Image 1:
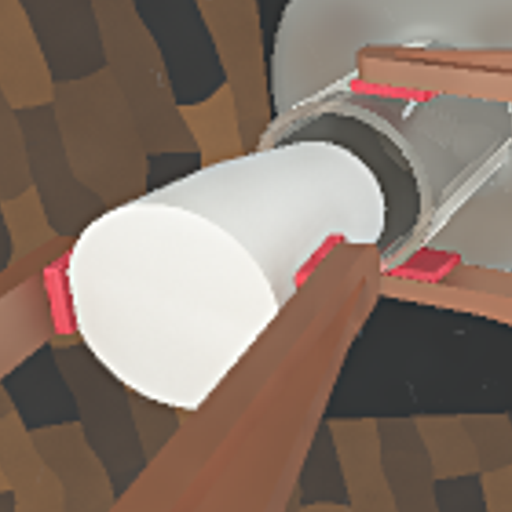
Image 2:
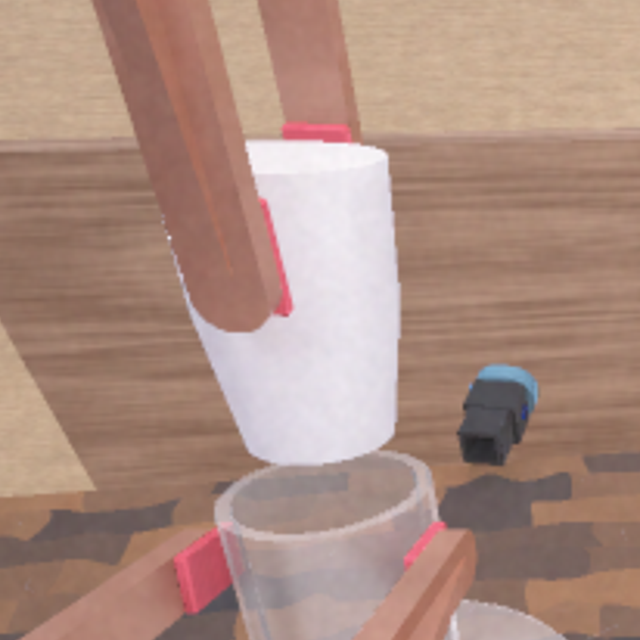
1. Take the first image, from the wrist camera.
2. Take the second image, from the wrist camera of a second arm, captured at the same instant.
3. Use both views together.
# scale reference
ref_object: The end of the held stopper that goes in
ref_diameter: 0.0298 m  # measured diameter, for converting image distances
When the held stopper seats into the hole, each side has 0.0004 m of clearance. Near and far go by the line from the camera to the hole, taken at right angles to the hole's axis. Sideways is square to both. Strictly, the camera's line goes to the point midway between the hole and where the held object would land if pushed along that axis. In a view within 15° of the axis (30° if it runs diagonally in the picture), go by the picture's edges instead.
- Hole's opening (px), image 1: (342,190)
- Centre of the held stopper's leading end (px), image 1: (323,202)
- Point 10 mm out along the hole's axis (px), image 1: (317,210)
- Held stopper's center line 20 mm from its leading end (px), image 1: (264,244)
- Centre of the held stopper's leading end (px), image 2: (322,434)
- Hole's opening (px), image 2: (326,490)
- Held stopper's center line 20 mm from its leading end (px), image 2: (301,318)
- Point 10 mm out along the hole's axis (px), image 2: (315,438)
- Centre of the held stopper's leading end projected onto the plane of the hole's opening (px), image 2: (336,496)
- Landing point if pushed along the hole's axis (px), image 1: (353,179)
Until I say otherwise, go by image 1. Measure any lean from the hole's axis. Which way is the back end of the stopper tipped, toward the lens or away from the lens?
Toward the lens
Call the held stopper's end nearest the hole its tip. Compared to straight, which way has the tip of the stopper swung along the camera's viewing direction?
Away from the camera
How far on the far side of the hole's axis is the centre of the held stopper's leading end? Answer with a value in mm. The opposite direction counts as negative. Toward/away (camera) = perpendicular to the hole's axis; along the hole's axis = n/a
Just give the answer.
-3.4
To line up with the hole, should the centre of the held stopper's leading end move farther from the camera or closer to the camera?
Farther
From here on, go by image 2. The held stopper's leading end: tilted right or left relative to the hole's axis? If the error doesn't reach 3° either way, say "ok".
ok
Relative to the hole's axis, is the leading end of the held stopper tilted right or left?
Left
